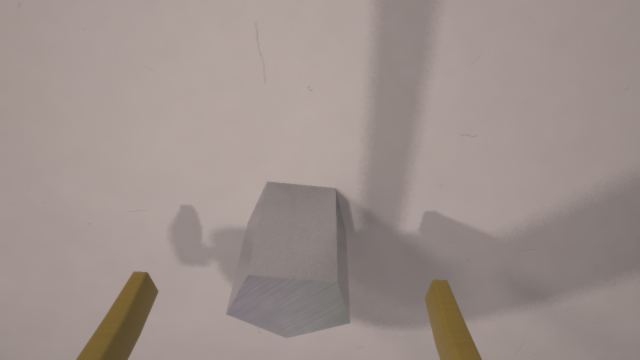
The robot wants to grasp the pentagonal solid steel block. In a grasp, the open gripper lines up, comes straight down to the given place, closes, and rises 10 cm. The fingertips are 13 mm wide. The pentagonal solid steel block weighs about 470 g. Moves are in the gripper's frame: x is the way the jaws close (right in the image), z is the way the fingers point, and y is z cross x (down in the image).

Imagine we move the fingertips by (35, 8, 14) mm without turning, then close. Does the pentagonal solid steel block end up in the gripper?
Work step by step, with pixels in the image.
Open fingertips: (261, 264) and (505, 271)
Their height above the table: 24 mm
Way in: a finger hits the pentagonal solid steel block at (254, 317).
Answer: No

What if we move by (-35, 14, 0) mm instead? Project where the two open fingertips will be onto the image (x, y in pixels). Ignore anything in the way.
(72, 299) and (326, 306)

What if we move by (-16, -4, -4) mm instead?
(98, 285) and (385, 292)

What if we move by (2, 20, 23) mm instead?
(192, 261) and (411, 267)

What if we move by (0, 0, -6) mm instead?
(146, 298) and (432, 306)

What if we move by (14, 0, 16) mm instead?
(206, 246) and (455, 252)
